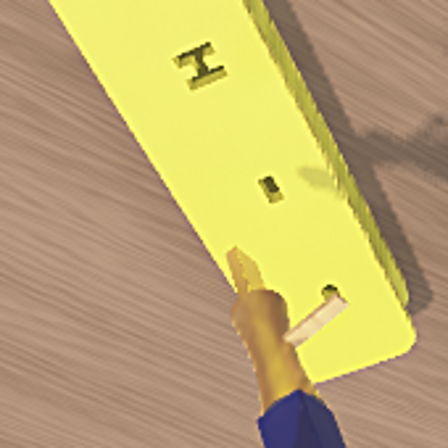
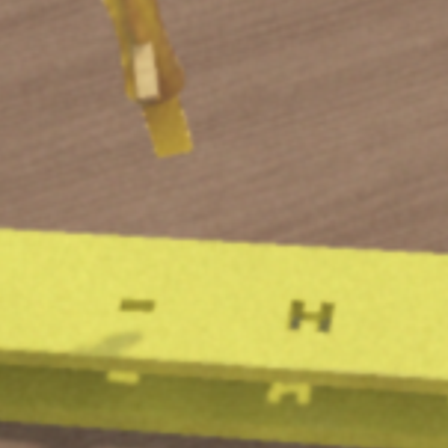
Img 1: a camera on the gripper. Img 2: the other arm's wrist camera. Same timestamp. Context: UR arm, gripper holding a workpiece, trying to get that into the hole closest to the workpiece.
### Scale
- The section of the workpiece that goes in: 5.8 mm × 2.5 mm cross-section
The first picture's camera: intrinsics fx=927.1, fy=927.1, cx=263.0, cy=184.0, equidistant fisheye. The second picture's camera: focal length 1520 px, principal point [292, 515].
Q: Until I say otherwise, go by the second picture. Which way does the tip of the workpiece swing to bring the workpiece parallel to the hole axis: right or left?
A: Left

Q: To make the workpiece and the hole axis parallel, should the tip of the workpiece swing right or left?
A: Left

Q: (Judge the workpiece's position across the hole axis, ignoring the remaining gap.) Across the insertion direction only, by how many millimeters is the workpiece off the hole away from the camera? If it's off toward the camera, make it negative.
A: -2.1 mm

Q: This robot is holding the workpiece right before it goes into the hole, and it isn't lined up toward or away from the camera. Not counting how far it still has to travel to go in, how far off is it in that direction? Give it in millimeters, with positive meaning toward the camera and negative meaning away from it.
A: +2.1 mm

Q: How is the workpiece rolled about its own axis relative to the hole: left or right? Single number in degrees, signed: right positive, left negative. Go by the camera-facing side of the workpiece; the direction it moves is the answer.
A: +15

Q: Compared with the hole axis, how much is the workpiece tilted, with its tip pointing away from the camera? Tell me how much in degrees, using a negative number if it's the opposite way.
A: +11

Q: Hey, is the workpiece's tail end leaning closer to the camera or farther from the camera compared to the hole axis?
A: Closer
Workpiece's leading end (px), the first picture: [241, 258]
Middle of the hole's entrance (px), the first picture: [271, 189]
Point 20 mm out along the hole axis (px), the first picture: [271, 251]
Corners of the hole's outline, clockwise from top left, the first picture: [256, 180], [271, 174], [285, 199], [270, 204]
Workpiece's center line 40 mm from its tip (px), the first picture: [299, 429]
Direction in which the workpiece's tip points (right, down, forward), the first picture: [-0.21, -0.51, 0.83]
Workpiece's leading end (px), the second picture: [174, 149]
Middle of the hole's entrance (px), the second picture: [137, 305]
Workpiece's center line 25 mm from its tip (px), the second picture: [140, 30]
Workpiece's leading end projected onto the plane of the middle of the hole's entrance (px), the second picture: [195, 305]
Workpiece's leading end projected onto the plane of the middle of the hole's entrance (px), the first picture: [244, 153]

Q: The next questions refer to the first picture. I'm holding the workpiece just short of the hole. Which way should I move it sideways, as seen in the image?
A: Right.
